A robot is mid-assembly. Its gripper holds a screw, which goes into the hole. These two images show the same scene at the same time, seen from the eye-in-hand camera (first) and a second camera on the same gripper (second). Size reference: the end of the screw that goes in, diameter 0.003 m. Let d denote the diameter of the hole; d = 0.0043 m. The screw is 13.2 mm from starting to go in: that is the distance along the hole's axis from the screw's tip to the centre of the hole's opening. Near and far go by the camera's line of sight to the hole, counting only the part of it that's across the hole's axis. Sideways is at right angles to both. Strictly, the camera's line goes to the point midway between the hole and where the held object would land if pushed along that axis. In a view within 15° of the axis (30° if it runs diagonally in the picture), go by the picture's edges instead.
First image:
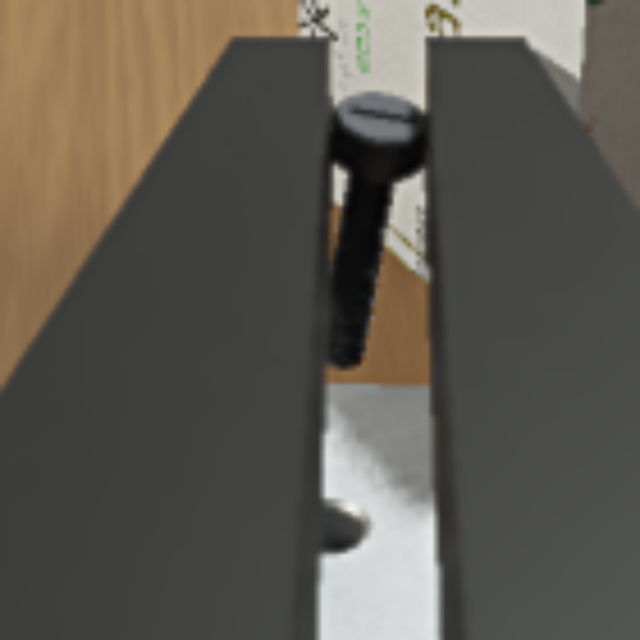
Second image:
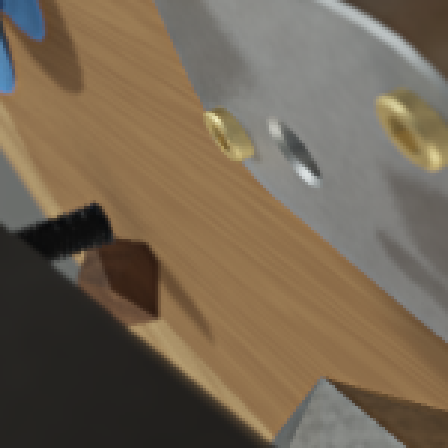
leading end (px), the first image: (340, 355)
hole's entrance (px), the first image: (331, 525)
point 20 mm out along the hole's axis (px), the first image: (327, 280)
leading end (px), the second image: (104, 222)
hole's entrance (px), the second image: (294, 152)
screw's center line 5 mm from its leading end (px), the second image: (36, 245)
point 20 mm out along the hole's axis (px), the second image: (27, 283)
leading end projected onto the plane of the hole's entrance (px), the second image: (279, 135)
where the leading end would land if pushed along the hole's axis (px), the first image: (342, 512)

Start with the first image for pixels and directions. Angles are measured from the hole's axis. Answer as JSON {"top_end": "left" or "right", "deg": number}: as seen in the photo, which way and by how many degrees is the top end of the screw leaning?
{"top_end": "right", "deg": 8}

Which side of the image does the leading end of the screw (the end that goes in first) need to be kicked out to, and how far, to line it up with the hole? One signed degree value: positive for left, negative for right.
-8°

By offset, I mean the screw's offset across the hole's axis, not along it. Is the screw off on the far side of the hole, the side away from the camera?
Yes
